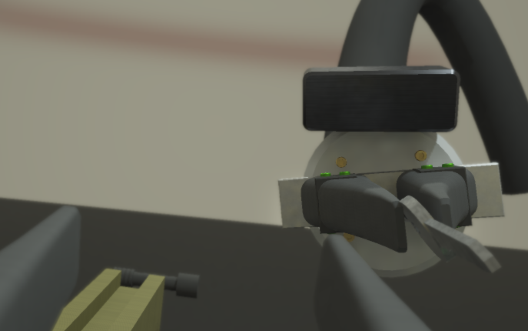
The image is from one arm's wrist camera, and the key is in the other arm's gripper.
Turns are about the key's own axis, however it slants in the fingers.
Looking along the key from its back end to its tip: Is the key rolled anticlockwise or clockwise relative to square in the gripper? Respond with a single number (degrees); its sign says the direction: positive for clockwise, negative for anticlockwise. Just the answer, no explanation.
29
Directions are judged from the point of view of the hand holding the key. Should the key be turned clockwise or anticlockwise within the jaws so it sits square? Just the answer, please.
anticlockwise
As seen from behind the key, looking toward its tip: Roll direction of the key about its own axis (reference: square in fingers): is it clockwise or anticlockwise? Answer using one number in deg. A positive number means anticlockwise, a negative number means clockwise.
-29
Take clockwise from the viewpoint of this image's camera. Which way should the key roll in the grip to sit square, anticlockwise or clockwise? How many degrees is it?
29 degrees clockwise
